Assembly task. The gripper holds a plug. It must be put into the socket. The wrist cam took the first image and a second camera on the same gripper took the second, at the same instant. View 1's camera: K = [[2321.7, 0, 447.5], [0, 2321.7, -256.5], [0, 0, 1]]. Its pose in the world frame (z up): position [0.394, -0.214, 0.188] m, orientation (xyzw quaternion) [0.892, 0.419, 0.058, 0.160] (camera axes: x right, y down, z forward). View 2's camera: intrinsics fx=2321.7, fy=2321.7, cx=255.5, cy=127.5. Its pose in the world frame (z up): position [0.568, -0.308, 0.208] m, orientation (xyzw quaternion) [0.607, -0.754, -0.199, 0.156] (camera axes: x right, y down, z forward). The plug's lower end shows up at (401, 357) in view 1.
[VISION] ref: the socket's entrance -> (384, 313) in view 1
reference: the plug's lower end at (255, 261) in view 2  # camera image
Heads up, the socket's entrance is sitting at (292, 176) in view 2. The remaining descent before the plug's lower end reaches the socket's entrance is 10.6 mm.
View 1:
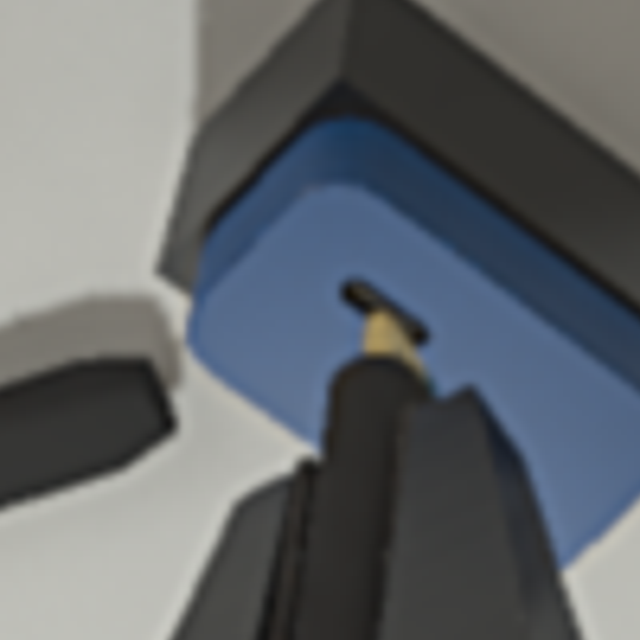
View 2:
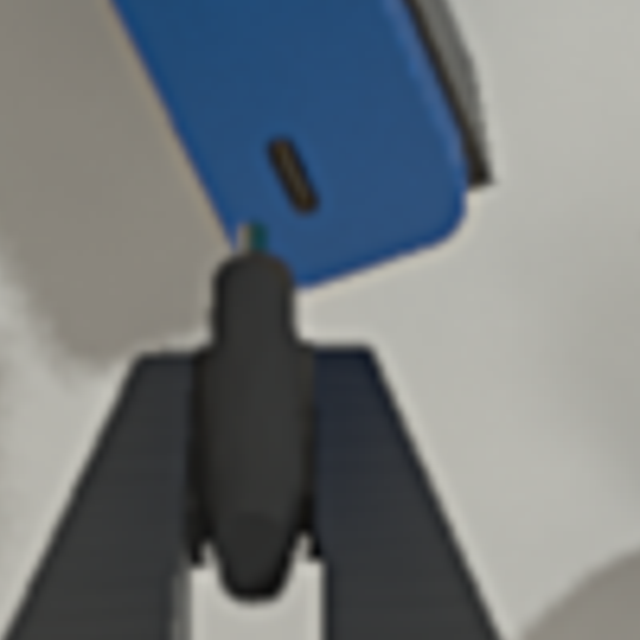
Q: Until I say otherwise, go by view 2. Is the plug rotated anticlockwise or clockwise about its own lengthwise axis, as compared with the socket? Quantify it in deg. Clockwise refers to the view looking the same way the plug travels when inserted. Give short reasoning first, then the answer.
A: Across its tip, its midline runs from (241, 262) to (270, 261)
Matched to the socket, that would run from (242, 266) to (269, 257)
So it's rolled about 19° clockwise
=> 19 deg clockwise
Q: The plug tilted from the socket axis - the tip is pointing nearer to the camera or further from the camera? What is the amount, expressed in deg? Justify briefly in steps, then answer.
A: If it were straight, the plug would be seen about 33° from end-on
It's seen about 33° from end-on
Its tail end leans 33 - 33 = 0°
=> 0 deg
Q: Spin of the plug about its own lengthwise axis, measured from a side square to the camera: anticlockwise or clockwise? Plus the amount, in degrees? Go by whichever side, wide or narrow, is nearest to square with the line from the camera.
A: 4 deg anticlockwise
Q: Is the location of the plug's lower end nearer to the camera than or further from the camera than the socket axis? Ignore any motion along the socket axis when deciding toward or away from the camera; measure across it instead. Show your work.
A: View 2: tip at (255, 261), socket at (292, 176)
View 1: tip at (401, 357), socket at (384, 313)
Let g be the gap along the axis, d the offset away from view 2's camera, and s the offset to the right in view 2
s ≈ -3.2 mm
In view 2 it looks 7.2 mm out along the axis: 0.51 g + 0.86 d + 0.01 s = 7.2
In view 1 it looks 2.9 mm out along the axis: 0.55 g - 0.7 d + 0.46 s = 2.9
Solving: g = 10.6 mm, d = 2.1 mm
=> further
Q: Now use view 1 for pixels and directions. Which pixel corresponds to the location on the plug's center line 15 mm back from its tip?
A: (390, 487)
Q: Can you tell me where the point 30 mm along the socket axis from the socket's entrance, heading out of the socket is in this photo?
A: (359, 571)
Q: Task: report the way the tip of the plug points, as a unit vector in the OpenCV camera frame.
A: [0.03, -0.33, 0.94]
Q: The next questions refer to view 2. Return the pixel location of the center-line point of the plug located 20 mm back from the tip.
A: (254, 401)
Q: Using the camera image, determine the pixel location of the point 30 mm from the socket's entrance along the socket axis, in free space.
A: (295, 374)
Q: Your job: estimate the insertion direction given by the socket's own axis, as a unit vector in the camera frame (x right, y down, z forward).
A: [0.01, -0.49, 0.87]
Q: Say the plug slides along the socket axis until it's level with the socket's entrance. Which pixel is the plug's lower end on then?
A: (256, 197)
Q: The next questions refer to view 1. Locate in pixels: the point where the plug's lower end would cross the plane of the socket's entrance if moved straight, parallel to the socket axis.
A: (408, 277)
